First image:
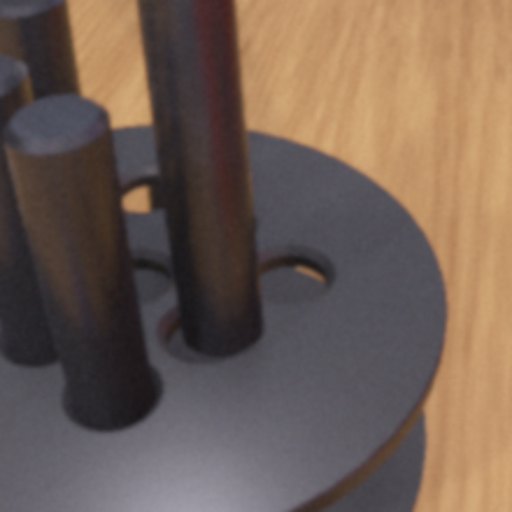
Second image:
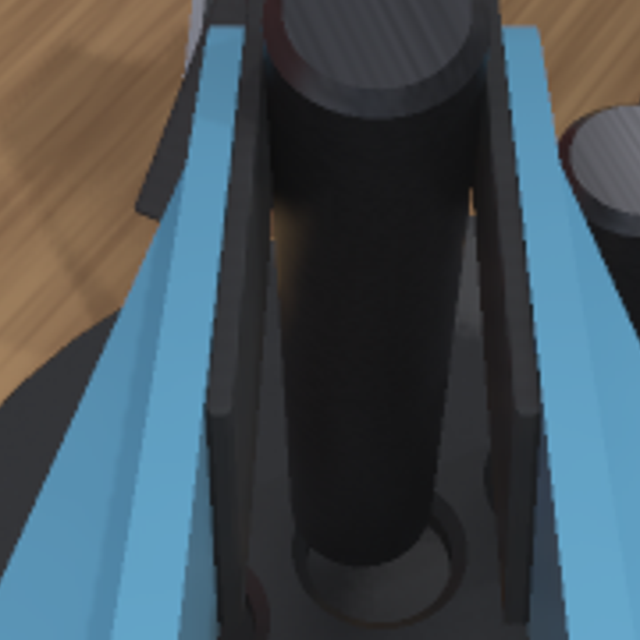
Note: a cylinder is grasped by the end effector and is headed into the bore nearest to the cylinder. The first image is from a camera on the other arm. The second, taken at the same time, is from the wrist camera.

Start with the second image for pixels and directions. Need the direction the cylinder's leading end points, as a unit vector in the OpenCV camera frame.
[-0.02, 0.48, 0.88]
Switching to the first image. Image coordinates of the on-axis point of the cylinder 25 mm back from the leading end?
[207, 197]
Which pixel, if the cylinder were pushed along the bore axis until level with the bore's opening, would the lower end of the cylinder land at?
[224, 342]
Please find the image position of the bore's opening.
[205, 329]
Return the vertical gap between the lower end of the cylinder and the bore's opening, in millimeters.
1.1
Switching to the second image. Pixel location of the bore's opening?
[379, 548]
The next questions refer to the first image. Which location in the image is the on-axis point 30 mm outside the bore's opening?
[190, 177]
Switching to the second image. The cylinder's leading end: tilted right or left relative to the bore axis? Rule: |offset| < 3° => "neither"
neither
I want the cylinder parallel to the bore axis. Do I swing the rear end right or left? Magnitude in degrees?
1° right
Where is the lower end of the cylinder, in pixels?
[361, 502]
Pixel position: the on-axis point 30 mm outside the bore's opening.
[394, 373]
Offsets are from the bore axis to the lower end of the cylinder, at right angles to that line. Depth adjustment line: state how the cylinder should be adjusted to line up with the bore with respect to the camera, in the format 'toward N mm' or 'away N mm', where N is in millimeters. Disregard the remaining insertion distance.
toward 4.1 mm
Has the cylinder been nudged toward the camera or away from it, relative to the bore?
Away from it
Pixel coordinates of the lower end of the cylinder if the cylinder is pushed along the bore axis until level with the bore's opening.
[361, 508]
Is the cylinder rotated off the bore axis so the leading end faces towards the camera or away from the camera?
Away
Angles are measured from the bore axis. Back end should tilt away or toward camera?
away
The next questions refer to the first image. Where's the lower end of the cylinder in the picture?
[224, 337]
